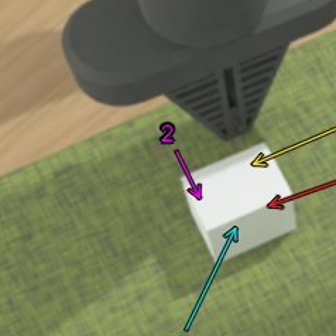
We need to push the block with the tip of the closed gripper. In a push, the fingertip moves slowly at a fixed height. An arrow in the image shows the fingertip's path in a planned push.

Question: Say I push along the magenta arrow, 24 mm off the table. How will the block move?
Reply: It slides, and turns counterclockwise by about 15° (seen from above).

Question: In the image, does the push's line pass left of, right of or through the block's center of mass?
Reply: Left of it

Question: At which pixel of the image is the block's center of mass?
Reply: [240, 203]

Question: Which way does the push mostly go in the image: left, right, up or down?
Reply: down

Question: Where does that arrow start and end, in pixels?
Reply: From [176, 151] to [199, 197]
